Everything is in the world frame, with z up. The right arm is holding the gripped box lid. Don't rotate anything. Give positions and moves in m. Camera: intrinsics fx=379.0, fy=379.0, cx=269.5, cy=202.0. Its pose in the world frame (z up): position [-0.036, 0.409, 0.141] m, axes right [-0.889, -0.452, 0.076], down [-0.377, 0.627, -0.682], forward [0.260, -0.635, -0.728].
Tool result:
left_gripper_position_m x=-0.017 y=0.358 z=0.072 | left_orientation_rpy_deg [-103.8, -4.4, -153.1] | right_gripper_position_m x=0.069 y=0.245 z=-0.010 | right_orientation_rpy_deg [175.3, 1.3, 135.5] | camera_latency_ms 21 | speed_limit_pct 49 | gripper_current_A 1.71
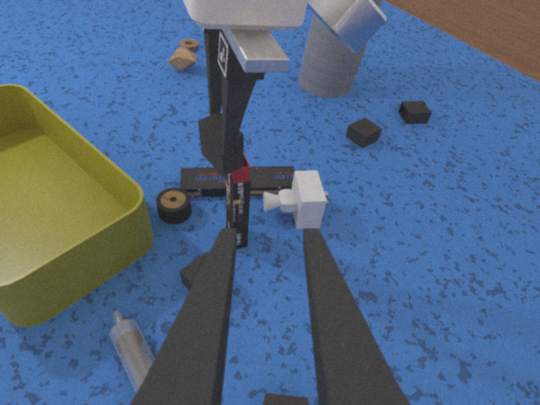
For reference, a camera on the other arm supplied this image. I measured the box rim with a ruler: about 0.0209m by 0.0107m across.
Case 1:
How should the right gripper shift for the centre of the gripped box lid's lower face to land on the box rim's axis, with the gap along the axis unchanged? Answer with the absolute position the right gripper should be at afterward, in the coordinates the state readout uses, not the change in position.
x=0.062 y=0.236 z=-0.010
